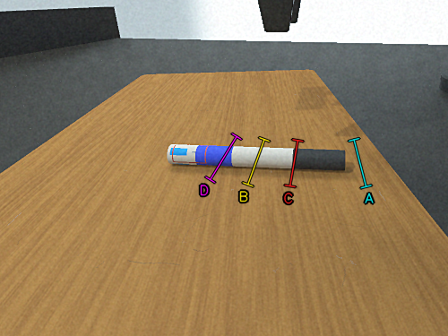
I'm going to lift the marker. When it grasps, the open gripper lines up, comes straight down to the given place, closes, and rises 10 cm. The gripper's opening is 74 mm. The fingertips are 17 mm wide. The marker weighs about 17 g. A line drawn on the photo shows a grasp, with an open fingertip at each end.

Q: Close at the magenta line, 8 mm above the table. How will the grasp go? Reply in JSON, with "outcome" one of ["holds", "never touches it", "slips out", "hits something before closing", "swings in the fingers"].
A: {"outcome": "holds"}
